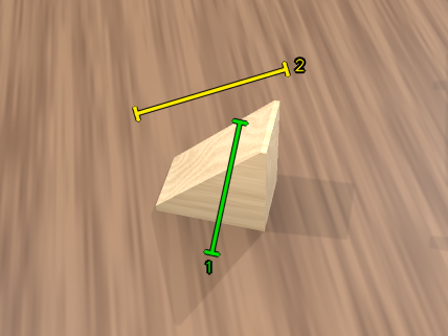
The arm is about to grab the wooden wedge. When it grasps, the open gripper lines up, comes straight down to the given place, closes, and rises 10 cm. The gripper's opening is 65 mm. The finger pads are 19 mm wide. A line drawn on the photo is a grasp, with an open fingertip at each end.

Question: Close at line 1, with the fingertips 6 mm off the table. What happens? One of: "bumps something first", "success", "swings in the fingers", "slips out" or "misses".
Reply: success
